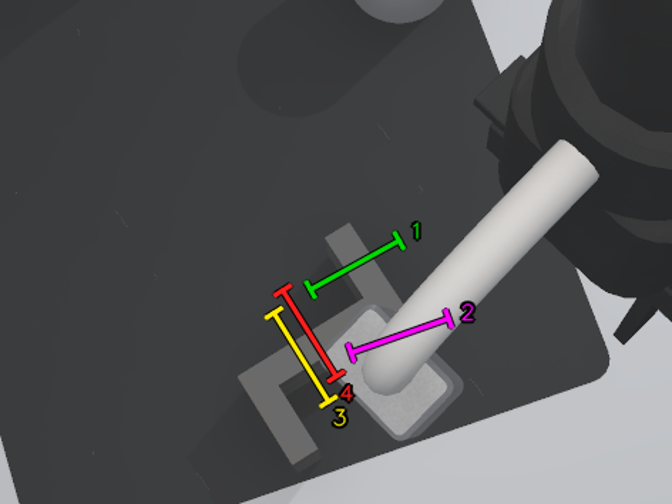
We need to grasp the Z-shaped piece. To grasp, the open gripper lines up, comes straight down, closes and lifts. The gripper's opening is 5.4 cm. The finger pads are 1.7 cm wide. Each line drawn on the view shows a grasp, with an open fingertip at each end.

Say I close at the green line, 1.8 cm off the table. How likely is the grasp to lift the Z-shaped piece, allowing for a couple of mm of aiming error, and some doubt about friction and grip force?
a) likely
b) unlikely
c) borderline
a
